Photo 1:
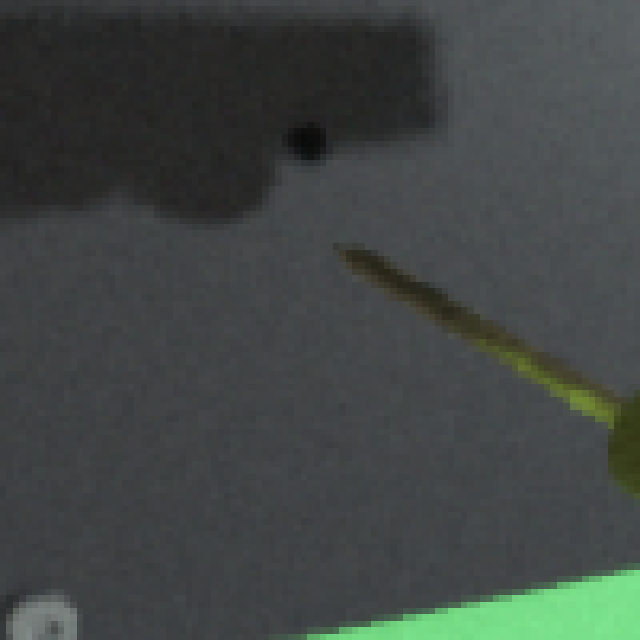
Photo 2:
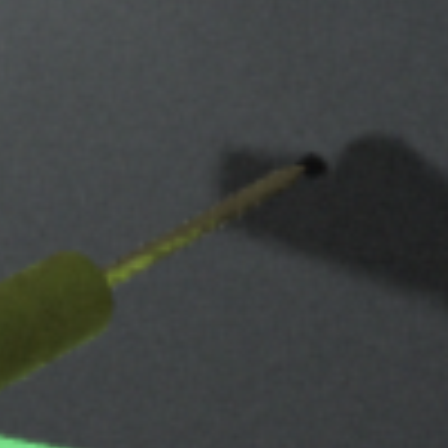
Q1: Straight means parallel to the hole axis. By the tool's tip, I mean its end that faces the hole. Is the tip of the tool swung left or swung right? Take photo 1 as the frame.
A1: It's swung left.
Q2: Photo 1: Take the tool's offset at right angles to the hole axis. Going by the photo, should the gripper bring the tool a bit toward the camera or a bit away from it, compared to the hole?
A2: A bit toward the camera, 3.5 mm.
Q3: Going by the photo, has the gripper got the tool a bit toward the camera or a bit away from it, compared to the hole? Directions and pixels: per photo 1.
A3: A bit away from the camera, 3.5 mm.
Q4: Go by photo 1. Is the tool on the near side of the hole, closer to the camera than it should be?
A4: No
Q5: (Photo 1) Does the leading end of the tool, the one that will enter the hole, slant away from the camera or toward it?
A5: toward
